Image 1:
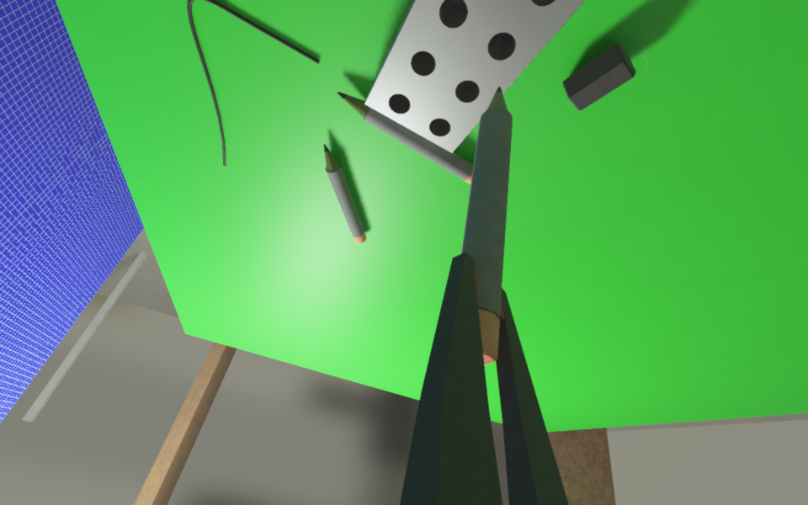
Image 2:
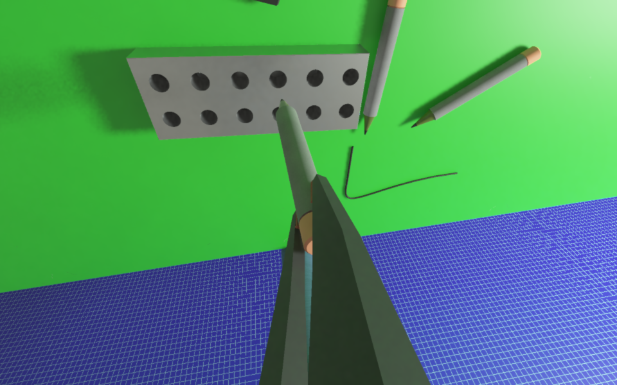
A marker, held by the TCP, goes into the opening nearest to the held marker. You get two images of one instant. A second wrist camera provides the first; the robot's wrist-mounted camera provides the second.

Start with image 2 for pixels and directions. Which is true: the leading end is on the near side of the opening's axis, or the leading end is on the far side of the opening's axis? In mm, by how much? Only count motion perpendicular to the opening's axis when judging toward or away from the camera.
0.0 mm
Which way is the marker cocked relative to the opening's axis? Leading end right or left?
left
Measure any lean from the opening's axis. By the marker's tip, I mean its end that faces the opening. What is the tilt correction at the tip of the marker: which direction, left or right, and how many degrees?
Right, 2.2°
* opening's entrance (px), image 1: [501, 46]
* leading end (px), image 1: [499, 87]
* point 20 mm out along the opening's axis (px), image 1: [500, 66]
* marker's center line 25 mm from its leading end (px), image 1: [496, 121]
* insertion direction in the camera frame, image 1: [0.18, -0.82, 0.55]
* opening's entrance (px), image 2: [278, 79]
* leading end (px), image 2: [281, 99]
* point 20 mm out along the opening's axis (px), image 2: [279, 89]
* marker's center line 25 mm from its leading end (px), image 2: [286, 115]
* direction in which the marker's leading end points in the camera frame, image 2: [-0.19, -0.67, 0.71]
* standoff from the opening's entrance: 39.6 mm
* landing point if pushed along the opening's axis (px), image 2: [278, 79]
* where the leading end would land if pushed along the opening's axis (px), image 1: [501, 46]
